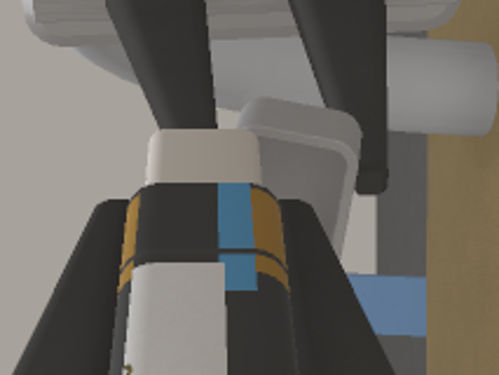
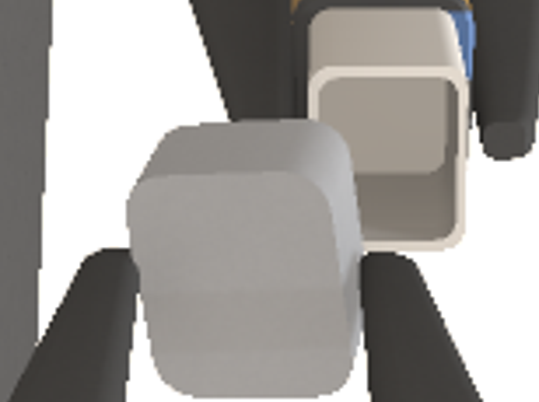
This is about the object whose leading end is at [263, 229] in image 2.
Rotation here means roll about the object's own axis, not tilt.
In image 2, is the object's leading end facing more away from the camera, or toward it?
Away
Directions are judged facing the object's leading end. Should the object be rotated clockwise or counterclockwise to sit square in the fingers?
Counterclockwise
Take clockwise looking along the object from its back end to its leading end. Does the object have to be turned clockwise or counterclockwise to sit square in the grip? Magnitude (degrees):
Clockwise, 9 degrees
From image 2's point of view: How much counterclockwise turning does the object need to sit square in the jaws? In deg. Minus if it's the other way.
-9
